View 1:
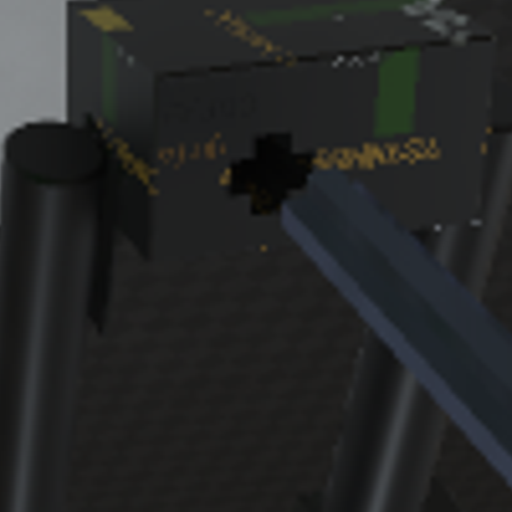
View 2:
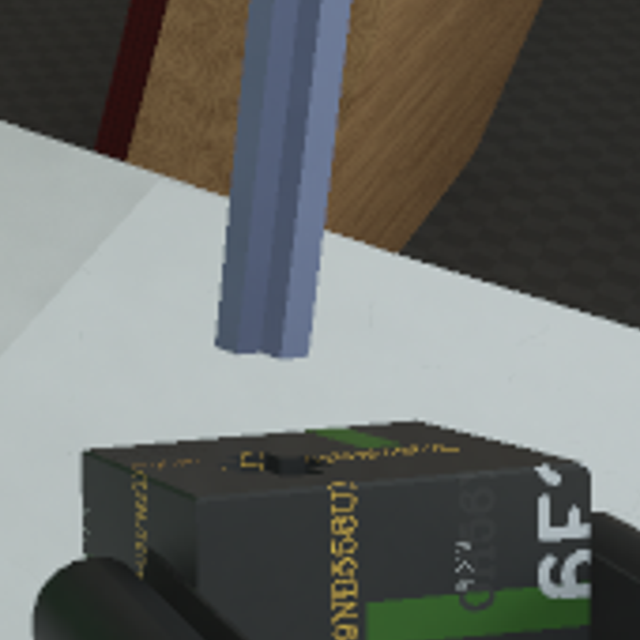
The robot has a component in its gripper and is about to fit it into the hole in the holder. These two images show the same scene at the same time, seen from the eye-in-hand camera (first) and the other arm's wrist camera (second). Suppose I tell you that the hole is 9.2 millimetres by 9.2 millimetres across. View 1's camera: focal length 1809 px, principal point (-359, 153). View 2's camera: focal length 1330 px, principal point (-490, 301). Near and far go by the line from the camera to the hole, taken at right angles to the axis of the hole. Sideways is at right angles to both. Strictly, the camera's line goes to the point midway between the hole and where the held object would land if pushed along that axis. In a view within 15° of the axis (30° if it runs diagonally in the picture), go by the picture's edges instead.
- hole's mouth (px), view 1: (271, 174)
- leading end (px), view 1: (321, 203)
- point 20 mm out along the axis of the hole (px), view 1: (363, 252)
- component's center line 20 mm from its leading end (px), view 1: (428, 318)
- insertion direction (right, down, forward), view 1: [-0.12, -0.36, 0.92]
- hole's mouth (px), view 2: (273, 464)
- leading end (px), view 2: (262, 347)
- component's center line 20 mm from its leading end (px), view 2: (284, 141)
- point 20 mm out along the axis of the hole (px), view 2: (270, 258)
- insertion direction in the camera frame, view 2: [0.07, 0.99, 0.10]
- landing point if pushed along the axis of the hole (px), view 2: (264, 461)
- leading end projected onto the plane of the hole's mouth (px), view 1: (271, 162)

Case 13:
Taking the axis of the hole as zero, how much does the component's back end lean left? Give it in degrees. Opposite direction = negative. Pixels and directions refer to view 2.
-6

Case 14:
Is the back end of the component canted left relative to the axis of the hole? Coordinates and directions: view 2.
no

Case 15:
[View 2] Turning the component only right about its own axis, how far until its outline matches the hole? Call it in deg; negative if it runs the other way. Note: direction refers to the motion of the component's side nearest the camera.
-8

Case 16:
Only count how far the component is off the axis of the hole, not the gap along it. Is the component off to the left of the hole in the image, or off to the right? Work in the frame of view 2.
It's off to the left.

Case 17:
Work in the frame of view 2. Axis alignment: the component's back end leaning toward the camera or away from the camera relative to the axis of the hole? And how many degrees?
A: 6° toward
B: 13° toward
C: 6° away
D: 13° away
A

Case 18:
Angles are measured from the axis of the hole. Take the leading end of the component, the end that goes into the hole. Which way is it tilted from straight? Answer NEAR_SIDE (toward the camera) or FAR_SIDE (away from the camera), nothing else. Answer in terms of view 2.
FAR_SIDE

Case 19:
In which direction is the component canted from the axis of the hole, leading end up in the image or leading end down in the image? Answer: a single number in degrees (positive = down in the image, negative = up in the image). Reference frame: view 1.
-5
